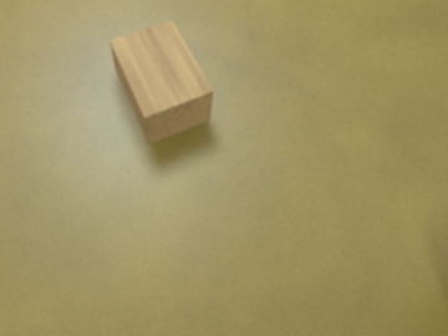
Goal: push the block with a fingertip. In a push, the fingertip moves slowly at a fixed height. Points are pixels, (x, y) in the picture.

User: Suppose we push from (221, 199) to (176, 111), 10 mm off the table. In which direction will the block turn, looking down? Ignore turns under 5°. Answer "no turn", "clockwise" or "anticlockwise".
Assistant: no turn
